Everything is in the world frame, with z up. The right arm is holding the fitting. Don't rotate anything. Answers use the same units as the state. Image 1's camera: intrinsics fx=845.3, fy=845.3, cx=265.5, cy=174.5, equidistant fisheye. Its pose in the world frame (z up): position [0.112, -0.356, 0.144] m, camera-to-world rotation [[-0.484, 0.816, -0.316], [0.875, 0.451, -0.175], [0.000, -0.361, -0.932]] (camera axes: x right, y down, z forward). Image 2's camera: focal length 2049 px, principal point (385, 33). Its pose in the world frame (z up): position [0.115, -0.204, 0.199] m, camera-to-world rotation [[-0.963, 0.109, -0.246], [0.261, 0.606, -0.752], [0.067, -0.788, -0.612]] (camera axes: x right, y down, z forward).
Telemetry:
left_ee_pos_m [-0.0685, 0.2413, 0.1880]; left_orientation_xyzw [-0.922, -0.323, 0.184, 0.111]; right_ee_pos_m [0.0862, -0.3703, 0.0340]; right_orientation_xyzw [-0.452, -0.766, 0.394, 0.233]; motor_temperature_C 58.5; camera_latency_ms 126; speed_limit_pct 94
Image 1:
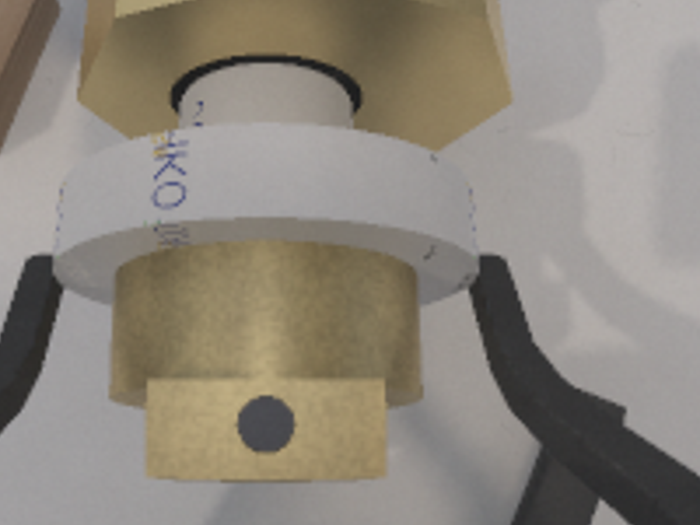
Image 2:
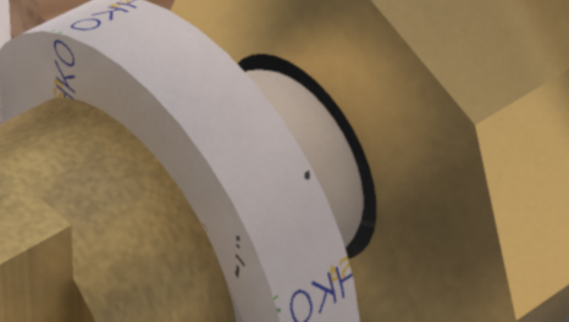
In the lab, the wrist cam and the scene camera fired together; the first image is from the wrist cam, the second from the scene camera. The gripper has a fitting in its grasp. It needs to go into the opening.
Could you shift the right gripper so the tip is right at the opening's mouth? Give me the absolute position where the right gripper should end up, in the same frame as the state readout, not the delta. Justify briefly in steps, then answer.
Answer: Now at [0.0862, -0.3703, 0.0340]
Move by [-0.0001, -0.0001, 0.0000]
x: 0.0862 - 0.0001 = 0.0861
y: -0.3703 - 0.0001 = -0.3704
z: 0.0340 + 0.0000 = 0.0340
So: [0.0861, -0.3704, 0.0340]
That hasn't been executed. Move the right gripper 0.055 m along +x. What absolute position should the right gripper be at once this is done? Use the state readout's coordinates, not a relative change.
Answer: [0.1412, -0.3703, 0.0340]
